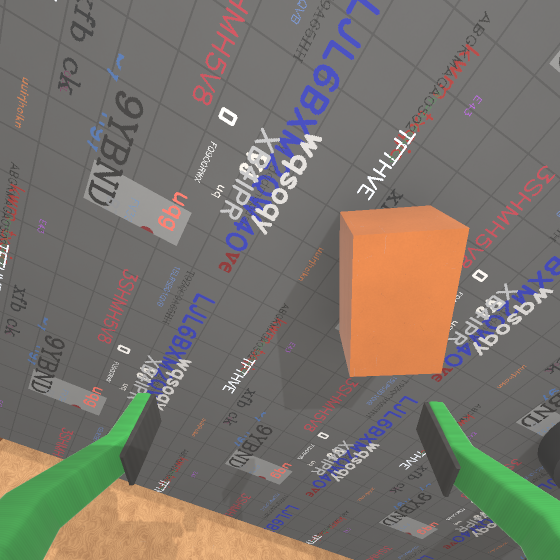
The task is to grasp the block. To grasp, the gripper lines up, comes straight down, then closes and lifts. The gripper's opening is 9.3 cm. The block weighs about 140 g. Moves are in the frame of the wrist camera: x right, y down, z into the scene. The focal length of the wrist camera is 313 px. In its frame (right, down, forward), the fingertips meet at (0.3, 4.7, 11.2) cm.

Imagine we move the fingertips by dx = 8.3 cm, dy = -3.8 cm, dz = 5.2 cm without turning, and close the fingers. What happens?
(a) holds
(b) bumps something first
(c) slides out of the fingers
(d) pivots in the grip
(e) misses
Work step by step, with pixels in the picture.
Open fingertips: (354, 295) and (533, 299)
Their height above the table: 2.3 cm
Way in: a finger hits the block at (356, 324).
Answer: b
